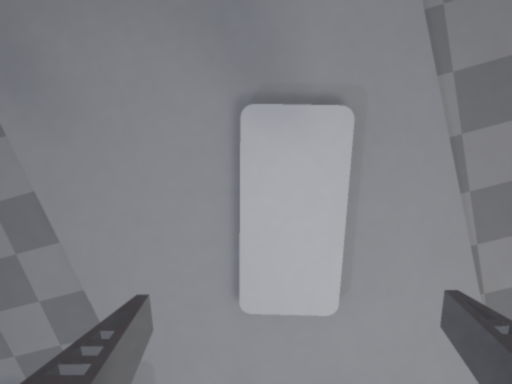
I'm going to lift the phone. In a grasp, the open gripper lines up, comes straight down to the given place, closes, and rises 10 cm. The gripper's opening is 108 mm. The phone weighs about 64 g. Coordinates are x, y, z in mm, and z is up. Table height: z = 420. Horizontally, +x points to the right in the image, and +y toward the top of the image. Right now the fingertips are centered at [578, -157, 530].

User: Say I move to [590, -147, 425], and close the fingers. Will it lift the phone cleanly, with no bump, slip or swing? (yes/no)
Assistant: yes
